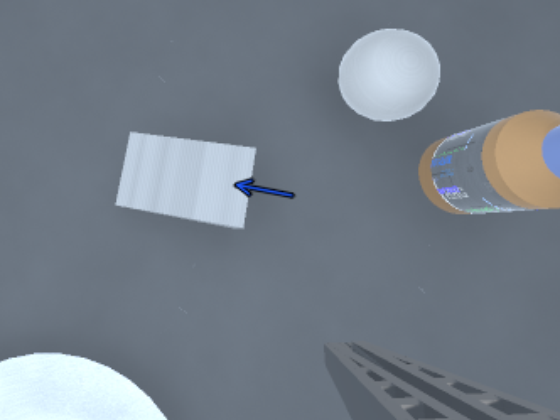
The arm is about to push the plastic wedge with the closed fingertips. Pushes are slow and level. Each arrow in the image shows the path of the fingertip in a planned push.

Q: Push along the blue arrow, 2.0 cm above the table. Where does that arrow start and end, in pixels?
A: From [292, 195] to [237, 184]

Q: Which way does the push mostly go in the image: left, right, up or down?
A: left

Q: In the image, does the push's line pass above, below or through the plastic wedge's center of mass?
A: Through it

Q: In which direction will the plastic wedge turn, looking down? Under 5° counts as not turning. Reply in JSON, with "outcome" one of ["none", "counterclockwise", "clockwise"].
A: {"outcome": "none"}
